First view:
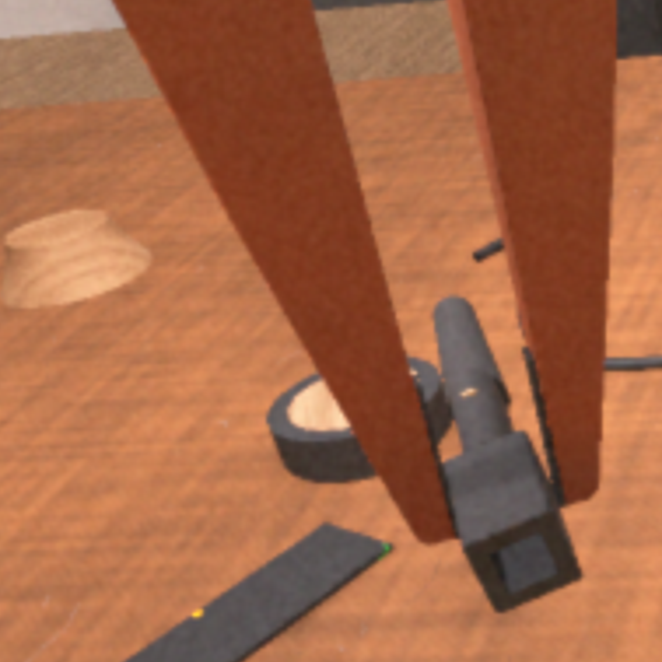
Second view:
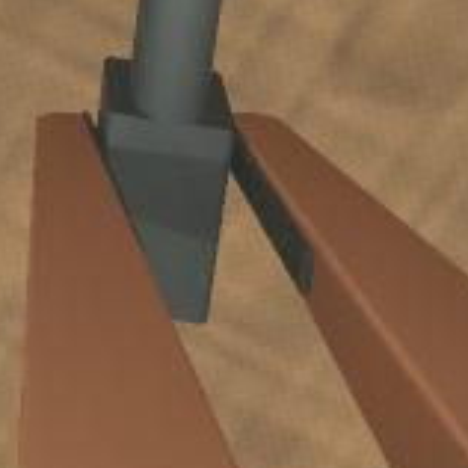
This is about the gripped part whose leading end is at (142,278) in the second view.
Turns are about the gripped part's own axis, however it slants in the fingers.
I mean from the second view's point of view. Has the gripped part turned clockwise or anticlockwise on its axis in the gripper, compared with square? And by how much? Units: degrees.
clockwise, 10 degrees
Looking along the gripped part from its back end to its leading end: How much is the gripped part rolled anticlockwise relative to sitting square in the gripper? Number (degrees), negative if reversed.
-10
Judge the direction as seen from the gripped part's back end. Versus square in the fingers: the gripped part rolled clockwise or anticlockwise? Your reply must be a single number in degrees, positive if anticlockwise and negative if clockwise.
-10
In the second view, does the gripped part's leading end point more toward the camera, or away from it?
away
